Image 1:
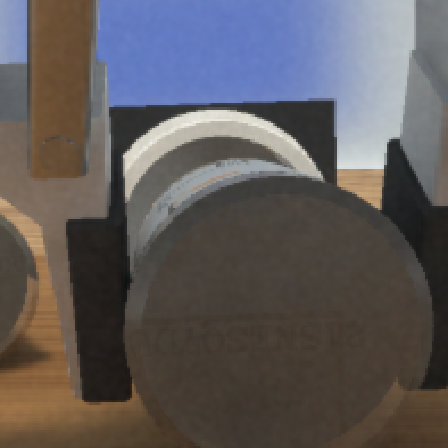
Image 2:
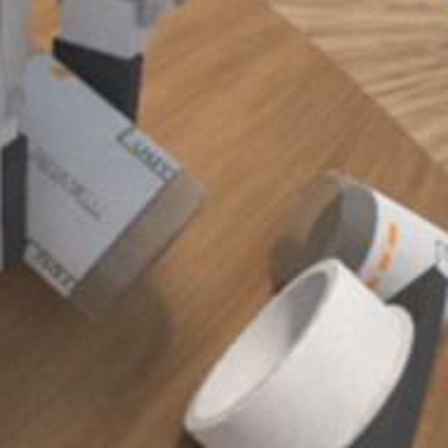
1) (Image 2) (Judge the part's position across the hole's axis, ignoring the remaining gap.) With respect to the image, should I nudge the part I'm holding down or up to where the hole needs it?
up
